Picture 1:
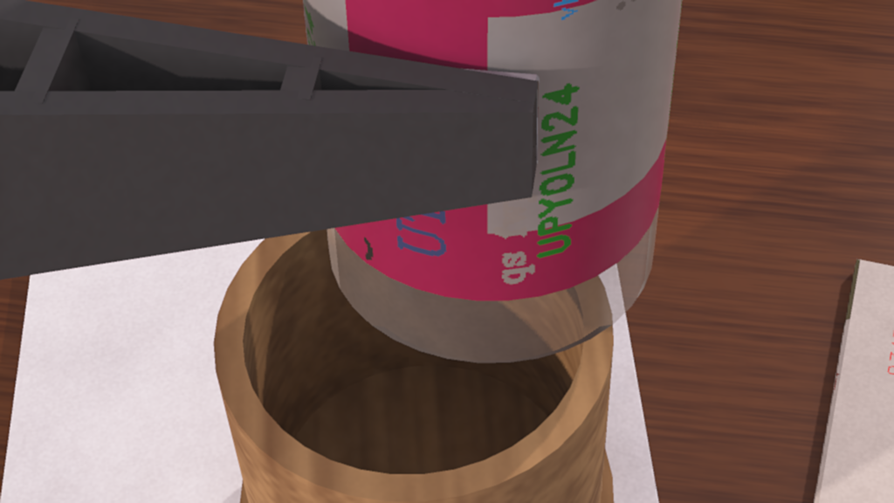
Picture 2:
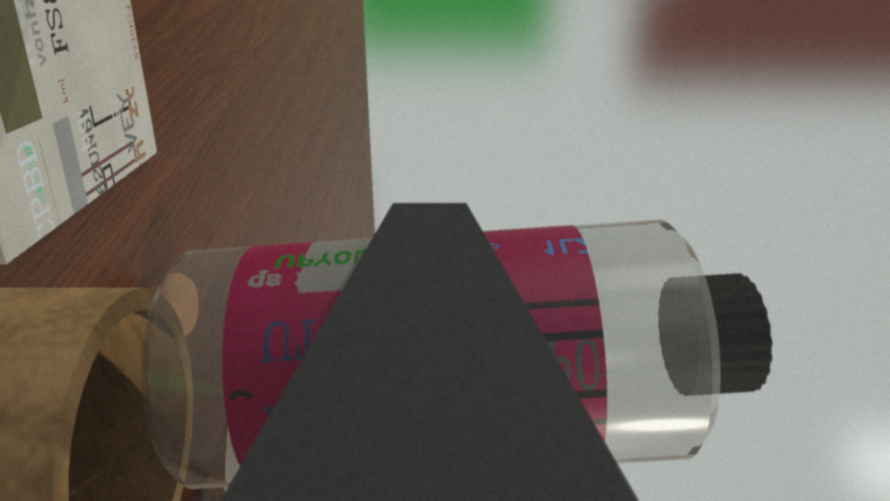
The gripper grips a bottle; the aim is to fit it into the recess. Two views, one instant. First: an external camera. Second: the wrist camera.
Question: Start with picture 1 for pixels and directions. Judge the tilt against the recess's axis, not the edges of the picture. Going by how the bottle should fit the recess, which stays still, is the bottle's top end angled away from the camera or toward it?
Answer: The top end is angled 4 degrees away from the camera.
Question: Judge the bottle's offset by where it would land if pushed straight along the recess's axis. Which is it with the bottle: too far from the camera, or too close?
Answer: Too far from the camera, 6 mm.
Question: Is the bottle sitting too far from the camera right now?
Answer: Yes
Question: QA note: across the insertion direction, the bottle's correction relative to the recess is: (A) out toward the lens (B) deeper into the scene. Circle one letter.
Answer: A
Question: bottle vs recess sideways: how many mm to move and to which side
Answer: 11 mm, left
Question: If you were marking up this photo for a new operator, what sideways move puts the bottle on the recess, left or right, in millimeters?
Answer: Left, 11 mm
